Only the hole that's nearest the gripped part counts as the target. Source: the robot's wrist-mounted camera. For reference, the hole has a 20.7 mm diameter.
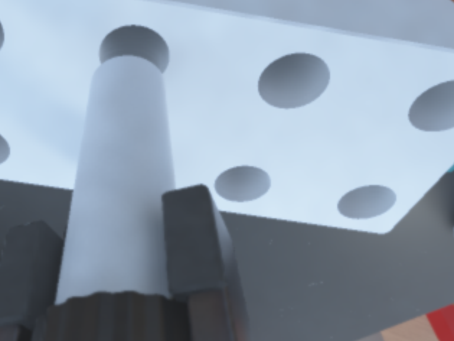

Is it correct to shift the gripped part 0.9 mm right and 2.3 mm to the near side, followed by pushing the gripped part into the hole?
No. Swing the gripped part's rear end 3° left, pivoting on its tip. Then make that move, and slide it straight in.
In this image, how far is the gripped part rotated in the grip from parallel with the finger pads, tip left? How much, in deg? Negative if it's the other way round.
1
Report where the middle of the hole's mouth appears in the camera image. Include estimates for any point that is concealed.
x=134, y=56
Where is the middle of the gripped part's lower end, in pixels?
x=127, y=85
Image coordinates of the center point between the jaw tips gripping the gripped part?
x=123, y=235
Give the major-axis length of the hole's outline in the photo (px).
71
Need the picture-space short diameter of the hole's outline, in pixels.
59
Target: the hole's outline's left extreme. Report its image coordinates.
x=98, y=52
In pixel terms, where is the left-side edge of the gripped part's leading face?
x=94, y=82
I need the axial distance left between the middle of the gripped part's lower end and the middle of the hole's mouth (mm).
11.1
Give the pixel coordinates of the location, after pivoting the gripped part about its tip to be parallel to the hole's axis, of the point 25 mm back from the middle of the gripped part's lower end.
x=119, y=154
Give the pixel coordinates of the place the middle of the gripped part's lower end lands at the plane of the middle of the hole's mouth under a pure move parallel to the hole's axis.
x=130, y=62
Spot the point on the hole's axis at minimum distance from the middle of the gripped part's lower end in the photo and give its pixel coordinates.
x=131, y=79
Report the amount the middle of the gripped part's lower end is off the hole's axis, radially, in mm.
2.4
